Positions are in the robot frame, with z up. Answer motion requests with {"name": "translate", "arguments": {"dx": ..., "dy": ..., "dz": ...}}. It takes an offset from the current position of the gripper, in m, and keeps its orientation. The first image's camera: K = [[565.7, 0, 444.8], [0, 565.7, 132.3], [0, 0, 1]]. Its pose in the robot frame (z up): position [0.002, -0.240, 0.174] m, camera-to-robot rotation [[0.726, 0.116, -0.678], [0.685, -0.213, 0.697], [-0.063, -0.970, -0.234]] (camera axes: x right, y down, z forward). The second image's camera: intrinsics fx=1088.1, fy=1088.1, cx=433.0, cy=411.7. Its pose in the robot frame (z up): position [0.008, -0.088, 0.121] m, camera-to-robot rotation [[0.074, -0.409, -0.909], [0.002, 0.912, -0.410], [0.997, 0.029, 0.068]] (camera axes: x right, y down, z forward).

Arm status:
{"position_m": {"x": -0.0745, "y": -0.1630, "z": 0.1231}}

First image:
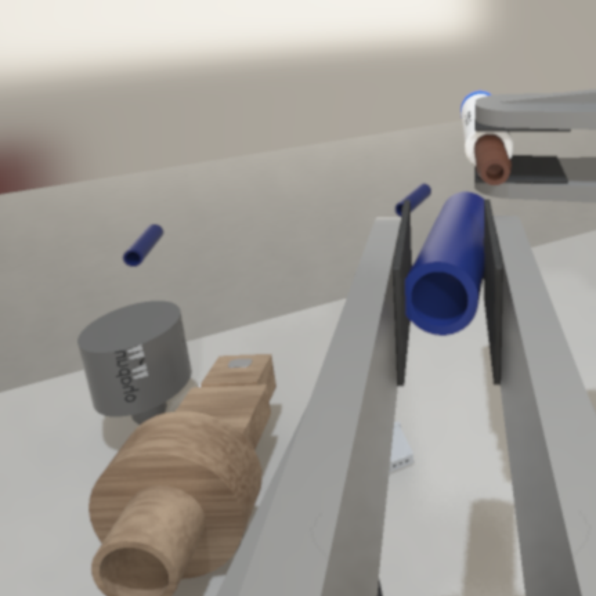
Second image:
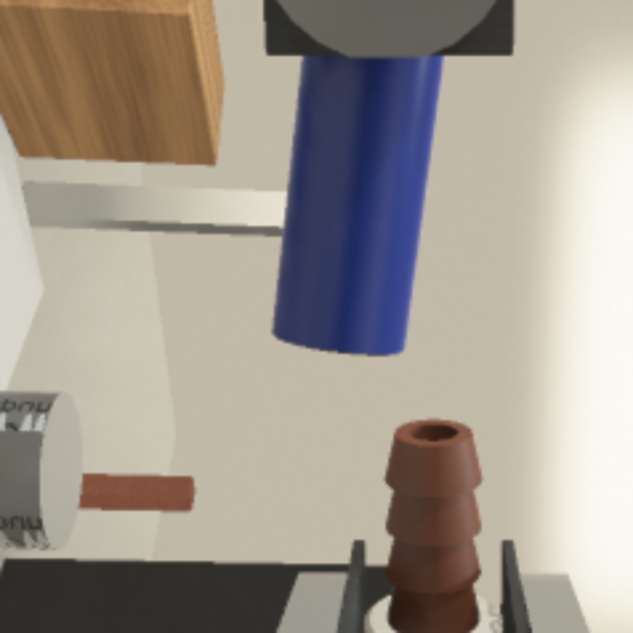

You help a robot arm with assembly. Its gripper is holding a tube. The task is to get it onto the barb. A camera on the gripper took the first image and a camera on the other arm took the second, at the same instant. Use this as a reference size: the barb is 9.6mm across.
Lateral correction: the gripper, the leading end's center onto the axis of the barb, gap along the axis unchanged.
{"name": "translate", "arguments": {"dx": 0.0063, "dy": 0.0053, "dz": 0.0092}}
